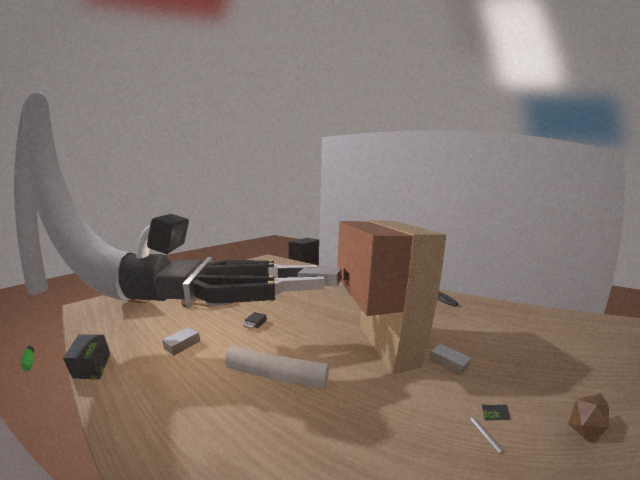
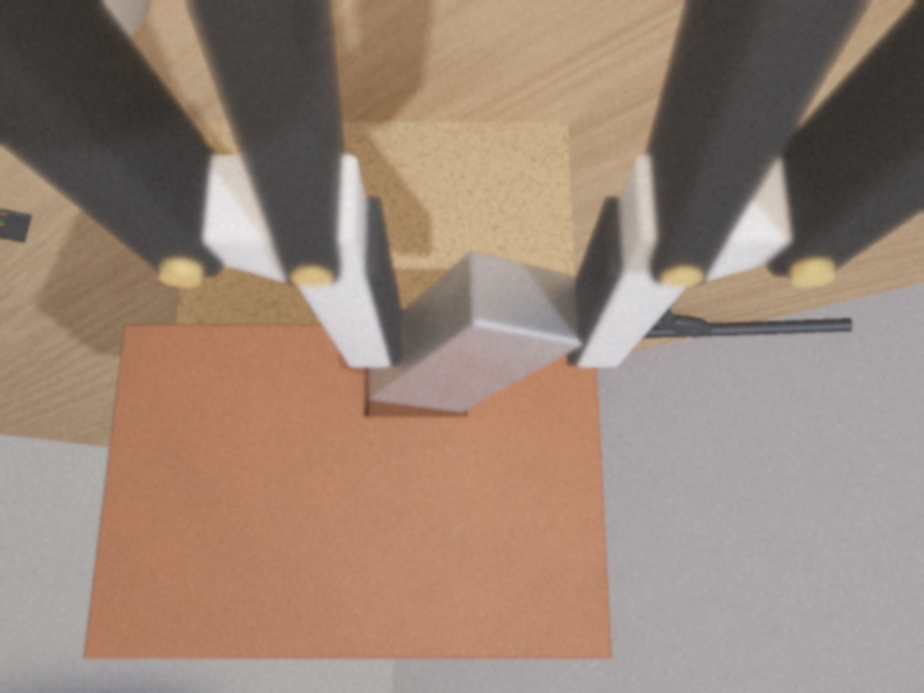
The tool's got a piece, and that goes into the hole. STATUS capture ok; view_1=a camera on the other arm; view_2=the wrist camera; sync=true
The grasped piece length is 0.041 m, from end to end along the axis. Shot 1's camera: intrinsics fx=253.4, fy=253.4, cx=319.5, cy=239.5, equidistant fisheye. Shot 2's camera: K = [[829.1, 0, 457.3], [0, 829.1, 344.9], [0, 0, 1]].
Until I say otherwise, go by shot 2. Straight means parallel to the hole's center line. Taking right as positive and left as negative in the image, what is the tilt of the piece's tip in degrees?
-28°

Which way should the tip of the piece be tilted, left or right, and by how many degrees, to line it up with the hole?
Right, 28 degrees

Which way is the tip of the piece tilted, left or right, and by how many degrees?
Left, 28 degrees

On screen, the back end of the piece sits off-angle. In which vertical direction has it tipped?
Up
